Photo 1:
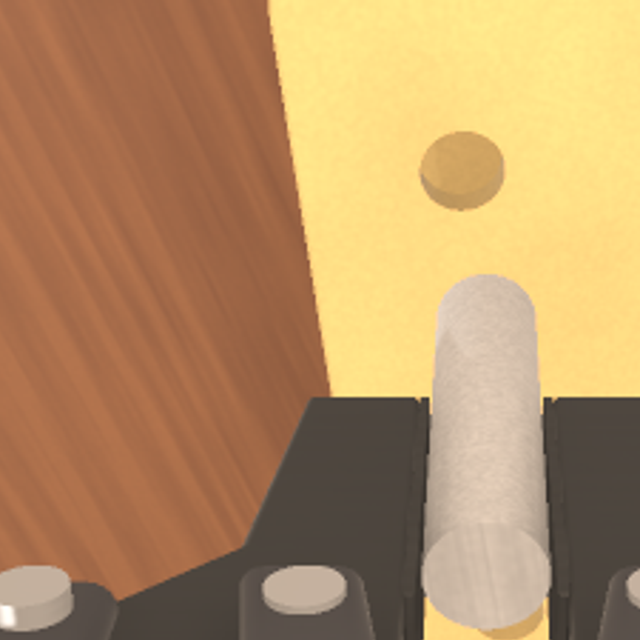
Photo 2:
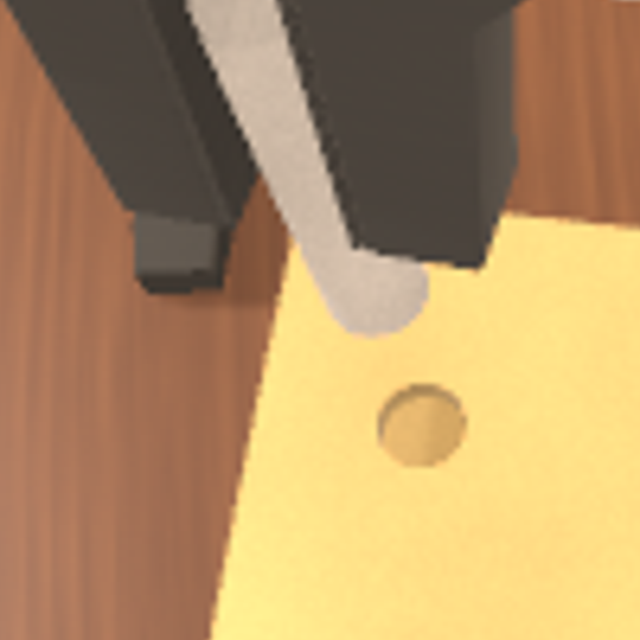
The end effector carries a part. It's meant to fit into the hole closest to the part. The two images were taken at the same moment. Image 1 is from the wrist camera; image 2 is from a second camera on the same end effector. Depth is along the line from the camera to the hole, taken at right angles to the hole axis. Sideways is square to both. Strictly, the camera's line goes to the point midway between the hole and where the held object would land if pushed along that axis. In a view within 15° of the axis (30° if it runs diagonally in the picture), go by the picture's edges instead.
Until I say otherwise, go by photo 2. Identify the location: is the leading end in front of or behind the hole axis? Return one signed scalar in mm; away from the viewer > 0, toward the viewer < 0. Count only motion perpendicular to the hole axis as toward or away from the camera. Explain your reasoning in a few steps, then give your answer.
Photo 2: leading end at (376, 289), hole at (421, 425)
Photo 1: leading end at (486, 319), hole at (462, 171)
Let g be the gap along the axis, d the offset away from photo 2's camera, and s the offset to the right in photo 2
s ≈ 0.2 mm
In photo 2 it looks 11.0 mm out along the axis: 0.34 g + 0.94 d = 11.0
In photo 1 it looks 12.3 mm out along the axis: 0.42 g - 0.82 d - 0.38 s = 12.3
Solving: g = 30.7 mm, d = 0.6 mm
Answer: +0.6
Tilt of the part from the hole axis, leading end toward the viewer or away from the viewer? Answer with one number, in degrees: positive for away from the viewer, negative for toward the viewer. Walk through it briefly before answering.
If it were straight, the part would be seen about 25° from end-on
It's seen about 30° from end-on
Its tail end leans 30 - 25 = 5° away from the viewer, so its leading end points toward the viewer
Answer: -5
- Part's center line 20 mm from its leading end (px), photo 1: (486, 440)
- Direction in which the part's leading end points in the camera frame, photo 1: [0.00, -0.50, 0.87]
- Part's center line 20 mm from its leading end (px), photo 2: (319, 149)
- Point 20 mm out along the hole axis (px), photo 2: (393, 347)
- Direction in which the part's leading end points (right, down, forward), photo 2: [0.01, 0.52, 0.86]
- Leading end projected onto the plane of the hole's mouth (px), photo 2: (421, 419)
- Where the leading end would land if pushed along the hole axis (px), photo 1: (461, 165)
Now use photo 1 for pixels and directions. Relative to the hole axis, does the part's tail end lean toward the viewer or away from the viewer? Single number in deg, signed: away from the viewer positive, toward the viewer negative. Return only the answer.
-4
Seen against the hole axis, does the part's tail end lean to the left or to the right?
Left
